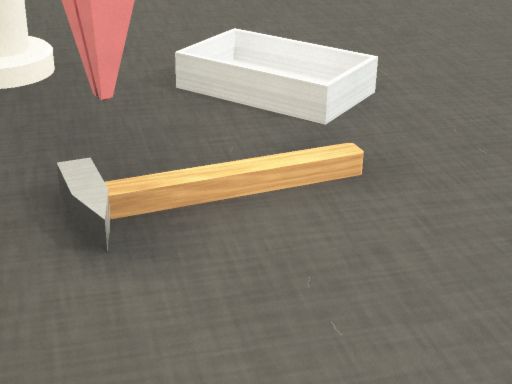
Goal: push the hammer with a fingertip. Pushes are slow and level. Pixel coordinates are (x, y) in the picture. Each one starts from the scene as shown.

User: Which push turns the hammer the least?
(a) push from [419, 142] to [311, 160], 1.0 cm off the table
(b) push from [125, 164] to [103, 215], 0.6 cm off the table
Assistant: (a)

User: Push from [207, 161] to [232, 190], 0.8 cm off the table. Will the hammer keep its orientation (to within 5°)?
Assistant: No

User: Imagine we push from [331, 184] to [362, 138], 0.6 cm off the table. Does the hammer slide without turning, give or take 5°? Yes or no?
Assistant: No

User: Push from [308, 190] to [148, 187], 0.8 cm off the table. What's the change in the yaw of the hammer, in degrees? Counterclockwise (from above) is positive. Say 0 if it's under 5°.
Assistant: 31

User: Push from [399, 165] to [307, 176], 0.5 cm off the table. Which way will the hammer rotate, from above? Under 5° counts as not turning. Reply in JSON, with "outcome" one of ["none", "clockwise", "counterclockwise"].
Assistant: {"outcome": "none"}

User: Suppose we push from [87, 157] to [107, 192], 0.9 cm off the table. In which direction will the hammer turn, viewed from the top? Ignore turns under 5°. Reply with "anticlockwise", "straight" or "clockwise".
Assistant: straight
